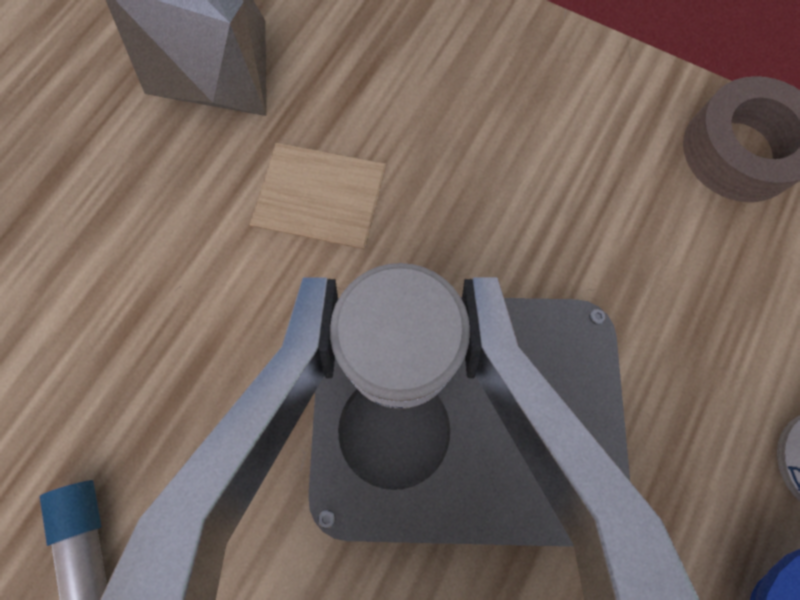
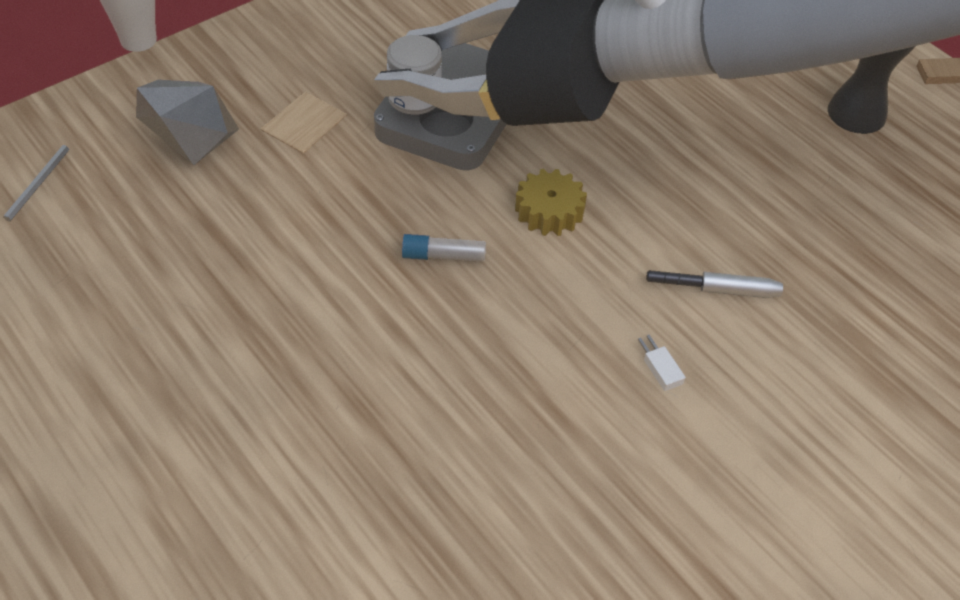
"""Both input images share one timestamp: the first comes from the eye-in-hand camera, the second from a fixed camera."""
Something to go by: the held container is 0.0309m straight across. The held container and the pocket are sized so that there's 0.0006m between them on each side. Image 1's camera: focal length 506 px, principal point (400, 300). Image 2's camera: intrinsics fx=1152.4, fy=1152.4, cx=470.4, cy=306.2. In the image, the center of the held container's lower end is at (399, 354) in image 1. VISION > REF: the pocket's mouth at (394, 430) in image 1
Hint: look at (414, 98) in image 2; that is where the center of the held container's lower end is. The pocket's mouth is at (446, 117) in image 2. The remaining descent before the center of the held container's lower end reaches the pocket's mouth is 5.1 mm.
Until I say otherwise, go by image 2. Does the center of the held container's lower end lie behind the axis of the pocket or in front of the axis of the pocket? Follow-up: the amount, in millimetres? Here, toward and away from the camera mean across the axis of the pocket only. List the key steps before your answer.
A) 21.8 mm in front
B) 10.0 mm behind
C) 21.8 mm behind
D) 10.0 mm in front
Bottom at (414, 98), pocket at (446, 117)
Gap along the axis ≈ 5.1 mm
Pushed straight in, it lands at (414, 105)
Its miss has a component of 11.7 px away from the viewer
Scale that way ≈ 1.17 px/mm
Offset = 11.7 / 1.17 = 10.0 mm
Answer: B
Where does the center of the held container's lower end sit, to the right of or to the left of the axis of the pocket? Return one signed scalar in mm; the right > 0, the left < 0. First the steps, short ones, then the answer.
Bottom at (414, 98), pocket at (446, 117)
Gap along the axis ≈ 5.1 mm
Pushed straight in, it lands at (414, 105)
Its miss has a component of 31.6 px to the left
Scale that way ≈ 1.7 px/mm
Offset = 31.6 / 1.7 = 18.6 mm
Answer: -18.6
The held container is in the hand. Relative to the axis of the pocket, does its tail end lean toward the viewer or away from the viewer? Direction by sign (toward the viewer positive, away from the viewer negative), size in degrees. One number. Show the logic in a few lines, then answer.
If it were straight, the held container would be seen about 48° from end-on
It's seen about 48° from end-on
Its tail end leans 48 - 48 = 0°
Answer: 0
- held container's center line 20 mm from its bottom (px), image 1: (399, 341)
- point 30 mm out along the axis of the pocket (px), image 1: (392, 427)
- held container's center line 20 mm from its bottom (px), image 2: (414, 72)
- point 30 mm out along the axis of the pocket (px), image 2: (447, 78)
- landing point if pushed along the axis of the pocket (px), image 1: (399, 357)
